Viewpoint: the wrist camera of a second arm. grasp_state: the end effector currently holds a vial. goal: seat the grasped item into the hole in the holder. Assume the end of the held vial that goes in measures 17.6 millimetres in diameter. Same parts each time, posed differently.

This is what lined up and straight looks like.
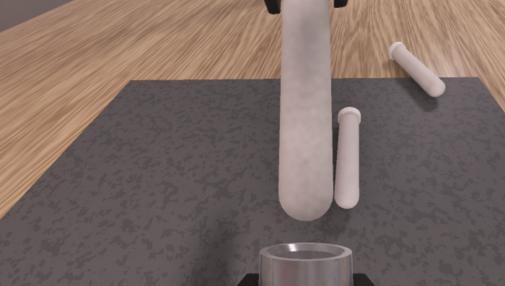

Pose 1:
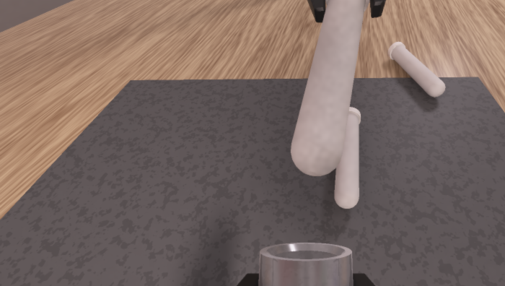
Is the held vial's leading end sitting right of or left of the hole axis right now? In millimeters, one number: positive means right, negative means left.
1.9
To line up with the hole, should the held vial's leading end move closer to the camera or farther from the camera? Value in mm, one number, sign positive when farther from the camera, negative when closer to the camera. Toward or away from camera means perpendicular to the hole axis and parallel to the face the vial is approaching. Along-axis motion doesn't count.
0.4
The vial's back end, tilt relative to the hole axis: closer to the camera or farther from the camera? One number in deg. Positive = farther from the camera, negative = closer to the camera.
15
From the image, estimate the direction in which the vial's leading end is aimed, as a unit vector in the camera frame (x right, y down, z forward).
[-0.20, 0.88, -0.42]

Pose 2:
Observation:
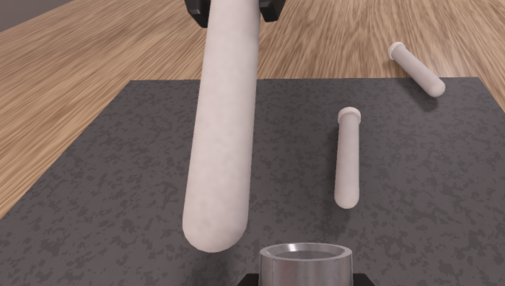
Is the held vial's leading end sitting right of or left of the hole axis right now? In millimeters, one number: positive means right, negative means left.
-26.7
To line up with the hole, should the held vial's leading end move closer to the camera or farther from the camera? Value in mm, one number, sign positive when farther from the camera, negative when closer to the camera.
3.5
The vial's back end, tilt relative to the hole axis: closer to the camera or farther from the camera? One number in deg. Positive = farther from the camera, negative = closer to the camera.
4
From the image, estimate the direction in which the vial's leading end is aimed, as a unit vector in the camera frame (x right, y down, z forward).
[0.00, 0.96, -0.26]

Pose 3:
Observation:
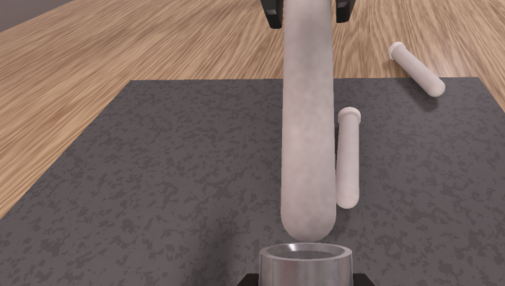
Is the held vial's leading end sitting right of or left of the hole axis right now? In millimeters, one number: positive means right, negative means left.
0.8
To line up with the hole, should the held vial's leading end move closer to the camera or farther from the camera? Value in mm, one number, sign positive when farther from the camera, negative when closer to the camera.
-0.2
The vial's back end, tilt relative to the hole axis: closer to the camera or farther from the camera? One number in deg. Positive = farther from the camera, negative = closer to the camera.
0
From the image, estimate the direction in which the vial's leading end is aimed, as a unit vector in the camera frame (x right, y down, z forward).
[0.00, 0.98, -0.19]

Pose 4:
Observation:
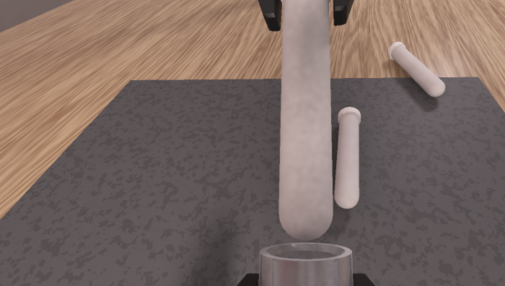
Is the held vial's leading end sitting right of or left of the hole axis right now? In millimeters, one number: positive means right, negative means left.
0.0
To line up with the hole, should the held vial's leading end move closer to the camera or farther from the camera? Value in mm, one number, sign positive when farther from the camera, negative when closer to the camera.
-2.0
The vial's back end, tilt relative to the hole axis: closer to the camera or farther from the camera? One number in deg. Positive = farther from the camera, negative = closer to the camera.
0
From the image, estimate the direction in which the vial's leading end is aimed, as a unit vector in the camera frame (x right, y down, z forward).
[0.00, 0.98, -0.19]

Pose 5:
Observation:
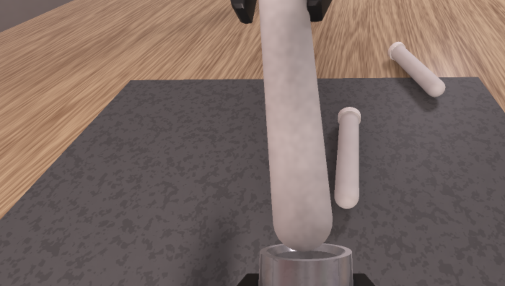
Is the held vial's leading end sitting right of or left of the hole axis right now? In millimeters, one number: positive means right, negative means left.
-0.1
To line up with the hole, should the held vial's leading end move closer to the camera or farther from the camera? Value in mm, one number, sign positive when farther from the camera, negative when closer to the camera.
5.0
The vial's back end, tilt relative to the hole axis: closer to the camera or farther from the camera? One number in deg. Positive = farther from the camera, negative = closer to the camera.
1
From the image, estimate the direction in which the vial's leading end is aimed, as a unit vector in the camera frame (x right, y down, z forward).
[0.09, 0.97, -0.20]

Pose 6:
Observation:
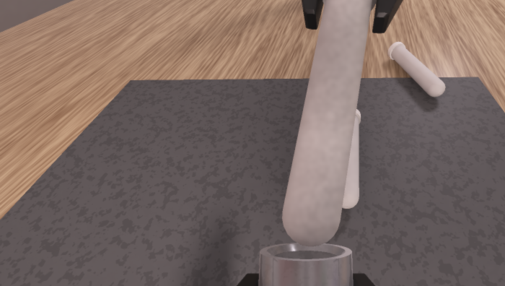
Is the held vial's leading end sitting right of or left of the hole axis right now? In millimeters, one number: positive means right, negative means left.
0.0
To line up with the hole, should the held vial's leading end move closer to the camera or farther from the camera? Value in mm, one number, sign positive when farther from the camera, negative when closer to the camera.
4.0
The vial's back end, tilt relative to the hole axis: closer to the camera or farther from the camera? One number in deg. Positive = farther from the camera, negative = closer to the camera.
3
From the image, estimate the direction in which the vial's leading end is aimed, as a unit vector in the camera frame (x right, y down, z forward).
[-0.18, 0.95, -0.24]
